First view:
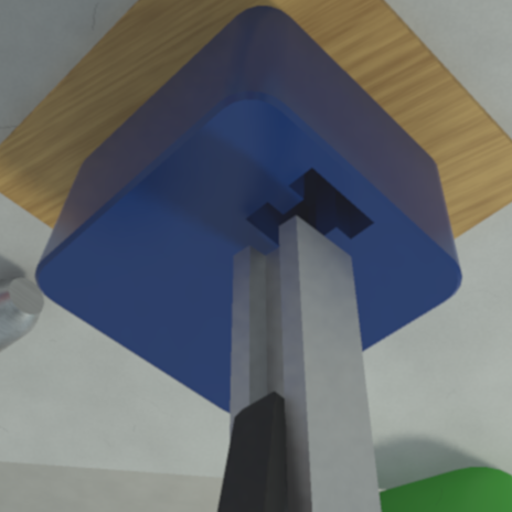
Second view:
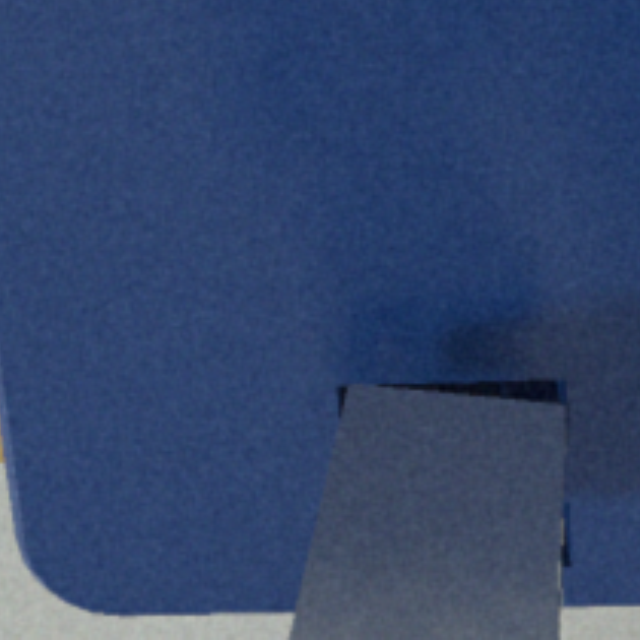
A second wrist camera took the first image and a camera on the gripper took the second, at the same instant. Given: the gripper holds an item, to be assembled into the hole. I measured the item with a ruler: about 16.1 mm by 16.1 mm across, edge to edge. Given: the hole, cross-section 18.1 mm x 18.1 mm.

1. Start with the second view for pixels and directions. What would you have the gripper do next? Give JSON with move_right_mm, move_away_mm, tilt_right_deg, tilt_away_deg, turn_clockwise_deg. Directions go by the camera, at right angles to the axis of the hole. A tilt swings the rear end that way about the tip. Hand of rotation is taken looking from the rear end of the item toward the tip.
{"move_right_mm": 0.0, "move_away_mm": 4.8, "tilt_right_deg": 8, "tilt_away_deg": 4, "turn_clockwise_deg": -2}
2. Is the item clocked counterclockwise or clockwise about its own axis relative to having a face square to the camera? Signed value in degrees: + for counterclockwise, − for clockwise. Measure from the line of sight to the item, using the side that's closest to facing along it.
6
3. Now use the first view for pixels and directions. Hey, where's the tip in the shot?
(292, 253)
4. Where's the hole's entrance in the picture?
(309, 220)
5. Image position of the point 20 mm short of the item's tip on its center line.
(296, 340)
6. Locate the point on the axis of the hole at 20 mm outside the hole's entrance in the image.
(309, 290)
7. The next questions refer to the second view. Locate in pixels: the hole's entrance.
(455, 477)
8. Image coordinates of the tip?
(456, 482)
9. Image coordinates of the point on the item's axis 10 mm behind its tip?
(444, 576)
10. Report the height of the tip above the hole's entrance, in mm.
6.0
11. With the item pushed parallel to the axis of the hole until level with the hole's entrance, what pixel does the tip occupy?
(451, 427)
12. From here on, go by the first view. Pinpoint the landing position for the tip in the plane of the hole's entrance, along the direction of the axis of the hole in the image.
(293, 234)
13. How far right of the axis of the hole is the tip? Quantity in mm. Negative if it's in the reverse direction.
-3.3
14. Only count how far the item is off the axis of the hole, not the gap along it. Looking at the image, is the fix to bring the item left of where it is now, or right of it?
The fix is to bring it right.
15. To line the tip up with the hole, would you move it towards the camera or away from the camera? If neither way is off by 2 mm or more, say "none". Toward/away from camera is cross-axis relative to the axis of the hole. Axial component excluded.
towards
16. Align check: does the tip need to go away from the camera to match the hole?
no
